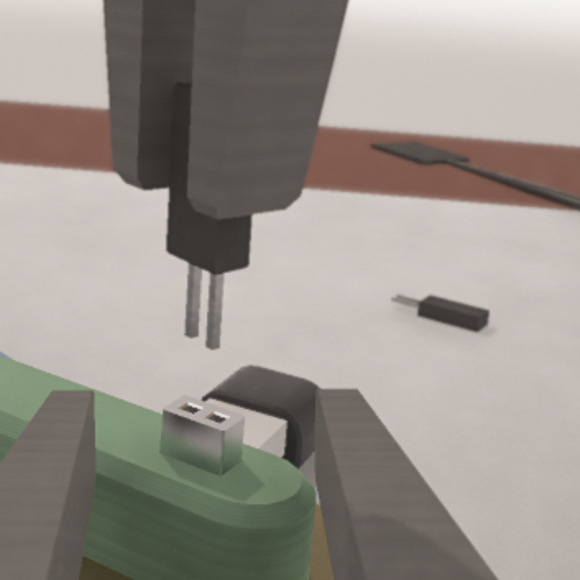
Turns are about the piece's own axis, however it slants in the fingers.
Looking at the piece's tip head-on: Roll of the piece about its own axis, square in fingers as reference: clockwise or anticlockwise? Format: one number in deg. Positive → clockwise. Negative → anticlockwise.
0
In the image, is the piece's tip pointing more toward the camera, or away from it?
Away
